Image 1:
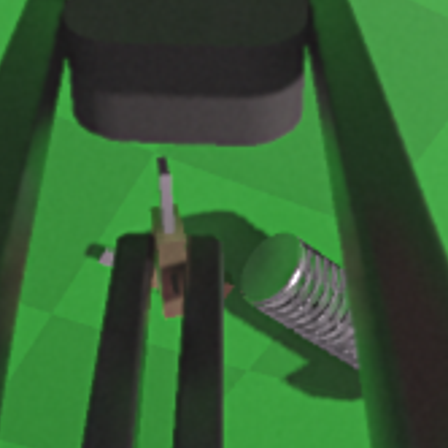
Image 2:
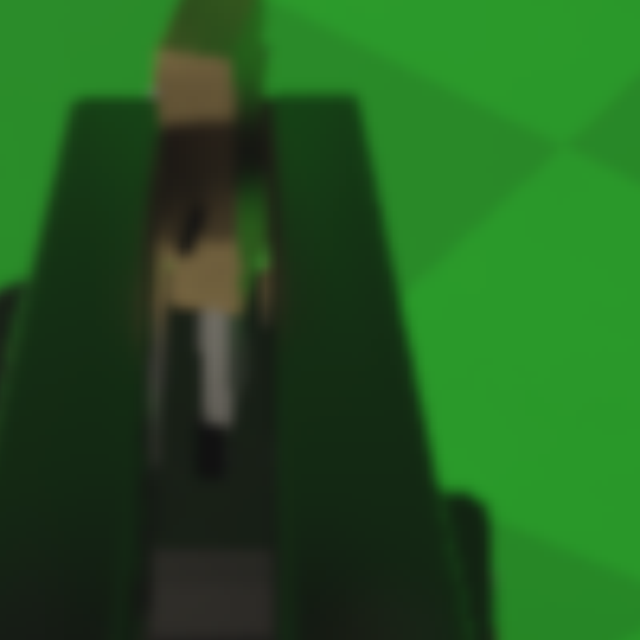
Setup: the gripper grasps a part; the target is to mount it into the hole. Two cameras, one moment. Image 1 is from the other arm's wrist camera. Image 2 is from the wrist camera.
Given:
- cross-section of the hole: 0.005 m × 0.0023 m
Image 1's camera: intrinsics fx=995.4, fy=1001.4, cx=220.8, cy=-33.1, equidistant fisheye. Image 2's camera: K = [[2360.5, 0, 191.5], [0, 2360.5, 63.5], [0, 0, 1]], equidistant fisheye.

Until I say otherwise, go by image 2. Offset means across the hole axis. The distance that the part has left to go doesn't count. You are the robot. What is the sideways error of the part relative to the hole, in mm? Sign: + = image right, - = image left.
+1 mm
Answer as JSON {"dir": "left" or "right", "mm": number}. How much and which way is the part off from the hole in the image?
{"dir": "right", "mm": 1}
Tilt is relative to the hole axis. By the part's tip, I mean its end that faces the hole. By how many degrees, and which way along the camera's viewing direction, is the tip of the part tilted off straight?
7° toward the camera
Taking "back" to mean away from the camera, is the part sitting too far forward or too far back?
too far forward
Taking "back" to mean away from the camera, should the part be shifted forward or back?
back
